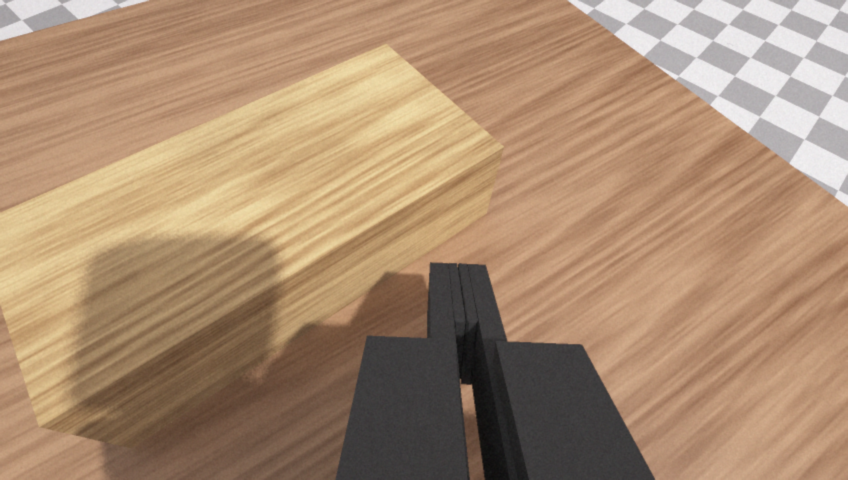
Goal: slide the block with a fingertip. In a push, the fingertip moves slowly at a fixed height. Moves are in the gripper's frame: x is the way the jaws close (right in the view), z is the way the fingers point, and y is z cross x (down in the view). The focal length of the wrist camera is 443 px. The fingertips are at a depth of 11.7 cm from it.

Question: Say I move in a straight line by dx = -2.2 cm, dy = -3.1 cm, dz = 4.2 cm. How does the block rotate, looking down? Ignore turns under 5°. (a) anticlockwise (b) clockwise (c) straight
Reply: a

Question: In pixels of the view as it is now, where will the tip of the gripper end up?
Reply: (386, 141)

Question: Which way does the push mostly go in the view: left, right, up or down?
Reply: up

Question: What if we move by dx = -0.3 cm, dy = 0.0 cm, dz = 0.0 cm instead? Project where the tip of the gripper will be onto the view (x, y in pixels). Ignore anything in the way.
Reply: (445, 290)

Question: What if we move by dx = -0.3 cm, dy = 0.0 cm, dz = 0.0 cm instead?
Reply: (442, 289)

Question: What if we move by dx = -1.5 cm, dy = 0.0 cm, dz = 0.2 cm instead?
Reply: (398, 284)

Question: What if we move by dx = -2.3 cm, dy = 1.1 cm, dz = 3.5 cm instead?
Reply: (381, 266)

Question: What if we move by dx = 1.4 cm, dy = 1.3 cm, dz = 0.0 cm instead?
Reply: (502, 335)
